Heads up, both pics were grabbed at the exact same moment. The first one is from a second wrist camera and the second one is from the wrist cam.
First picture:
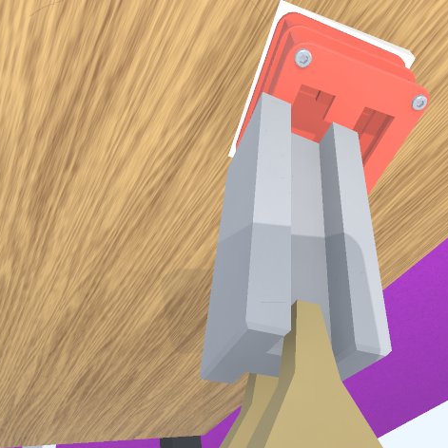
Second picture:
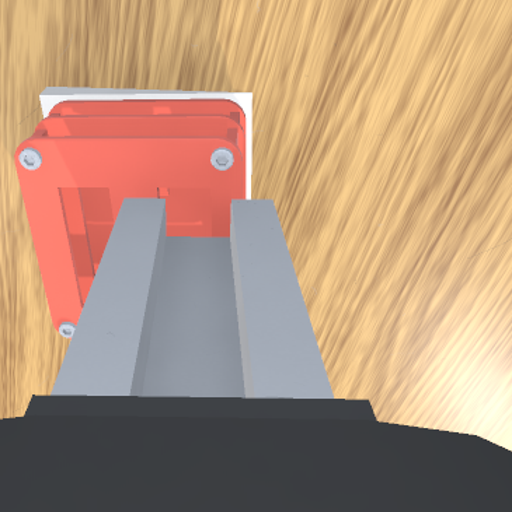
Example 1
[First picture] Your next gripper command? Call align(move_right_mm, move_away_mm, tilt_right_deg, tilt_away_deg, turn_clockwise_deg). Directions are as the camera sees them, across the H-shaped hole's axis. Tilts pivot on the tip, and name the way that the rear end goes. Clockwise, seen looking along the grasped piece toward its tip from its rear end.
align(15.7, 10.1, 9, -3, -2)
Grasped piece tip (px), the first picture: [289, 150]
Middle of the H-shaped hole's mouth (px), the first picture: [327, 146]
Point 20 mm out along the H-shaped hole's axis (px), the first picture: [336, 173]
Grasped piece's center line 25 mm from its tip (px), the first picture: [289, 192]
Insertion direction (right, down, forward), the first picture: [-0.15, -0.75, 0.65]
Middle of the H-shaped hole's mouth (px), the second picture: [140, 252]
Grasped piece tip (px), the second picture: [197, 263]
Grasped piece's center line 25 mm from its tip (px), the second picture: [196, 306]
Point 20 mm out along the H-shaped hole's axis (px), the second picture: [127, 291]
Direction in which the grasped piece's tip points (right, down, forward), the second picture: [0.01, -0.44, 0.90]
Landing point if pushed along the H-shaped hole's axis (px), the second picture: [200, 248]
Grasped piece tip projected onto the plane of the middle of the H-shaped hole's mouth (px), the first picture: [286, 139]

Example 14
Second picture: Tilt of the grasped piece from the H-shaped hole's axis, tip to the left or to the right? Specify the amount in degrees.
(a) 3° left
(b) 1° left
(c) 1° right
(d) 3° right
a

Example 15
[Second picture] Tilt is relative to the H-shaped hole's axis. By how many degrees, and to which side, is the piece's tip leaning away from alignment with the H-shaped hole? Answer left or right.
3 degrees, left
